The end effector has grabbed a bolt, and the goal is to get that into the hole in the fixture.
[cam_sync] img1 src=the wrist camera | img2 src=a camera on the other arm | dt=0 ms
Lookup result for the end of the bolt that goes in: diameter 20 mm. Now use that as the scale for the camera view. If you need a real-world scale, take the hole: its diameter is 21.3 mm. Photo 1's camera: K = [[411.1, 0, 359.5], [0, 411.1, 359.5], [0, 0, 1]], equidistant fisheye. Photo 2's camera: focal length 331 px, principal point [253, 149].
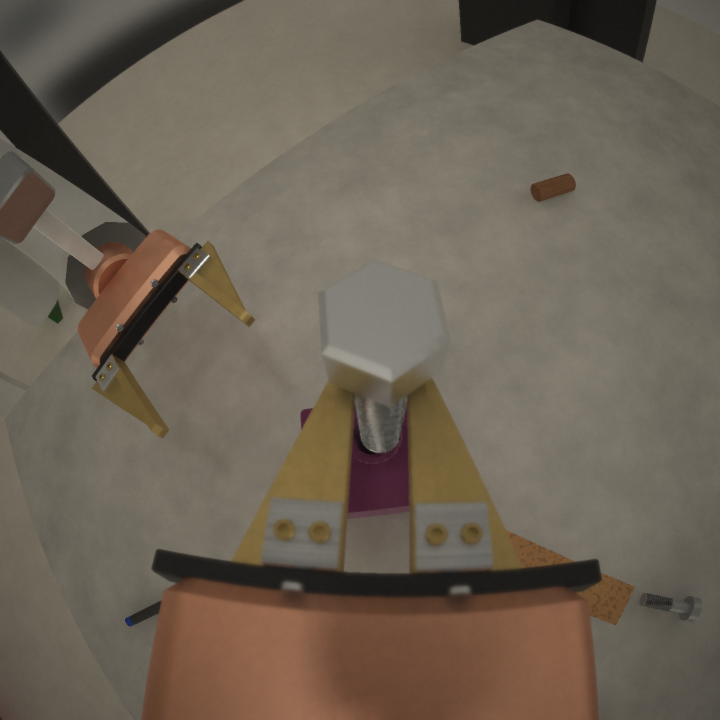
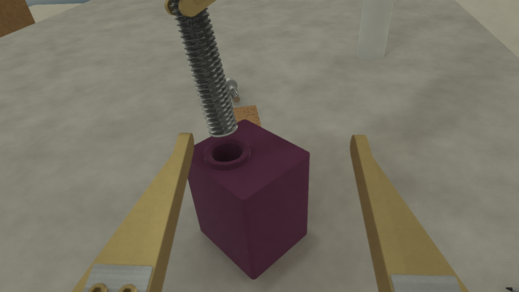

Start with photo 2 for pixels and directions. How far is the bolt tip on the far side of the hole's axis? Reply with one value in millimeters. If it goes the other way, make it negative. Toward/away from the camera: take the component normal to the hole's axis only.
7

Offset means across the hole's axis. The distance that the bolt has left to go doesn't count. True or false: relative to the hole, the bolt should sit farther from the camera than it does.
False

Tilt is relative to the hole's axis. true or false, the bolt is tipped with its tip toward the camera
true

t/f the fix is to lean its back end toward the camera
true

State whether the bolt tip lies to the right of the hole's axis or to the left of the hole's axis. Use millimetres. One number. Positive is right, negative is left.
0

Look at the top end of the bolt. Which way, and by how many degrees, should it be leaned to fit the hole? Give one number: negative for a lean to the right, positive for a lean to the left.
-6°
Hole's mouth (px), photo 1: [372, 433]
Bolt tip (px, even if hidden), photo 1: [380, 434]
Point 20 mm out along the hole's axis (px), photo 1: [365, 424]
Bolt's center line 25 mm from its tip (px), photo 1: [380, 419]
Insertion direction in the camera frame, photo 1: [0.18, 0.39, 0.90]
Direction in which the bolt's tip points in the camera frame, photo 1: [0.04, 0.43, 0.90]
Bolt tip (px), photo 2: [223, 130]
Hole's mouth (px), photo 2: [226, 150]
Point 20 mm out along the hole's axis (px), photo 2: [222, 124]
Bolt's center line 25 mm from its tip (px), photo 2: [214, 95]
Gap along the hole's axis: 11 mm
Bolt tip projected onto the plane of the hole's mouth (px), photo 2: [225, 144]
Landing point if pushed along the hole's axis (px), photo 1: [383, 439]

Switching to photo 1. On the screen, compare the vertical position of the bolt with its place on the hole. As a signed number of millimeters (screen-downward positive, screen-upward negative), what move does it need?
-3 mm
